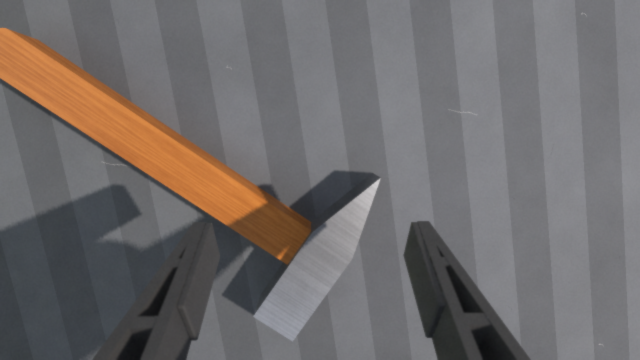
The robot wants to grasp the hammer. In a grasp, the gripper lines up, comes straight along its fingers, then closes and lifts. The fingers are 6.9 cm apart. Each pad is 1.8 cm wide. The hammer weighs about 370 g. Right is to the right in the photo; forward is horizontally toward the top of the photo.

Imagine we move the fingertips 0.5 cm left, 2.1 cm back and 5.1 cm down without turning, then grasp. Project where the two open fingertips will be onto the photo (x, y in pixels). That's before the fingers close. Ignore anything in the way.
(234, 250) and (368, 250)

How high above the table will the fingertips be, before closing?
1.5 cm

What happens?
It slips out of the fingers as they lift.

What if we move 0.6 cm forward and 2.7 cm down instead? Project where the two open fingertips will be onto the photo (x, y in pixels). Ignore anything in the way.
(233, 207) and (390, 207)

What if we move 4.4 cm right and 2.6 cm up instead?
(345, 265) and (581, 264)

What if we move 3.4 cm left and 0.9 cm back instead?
(122, 264) and (313, 263)

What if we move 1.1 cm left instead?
(185, 239) and (375, 238)
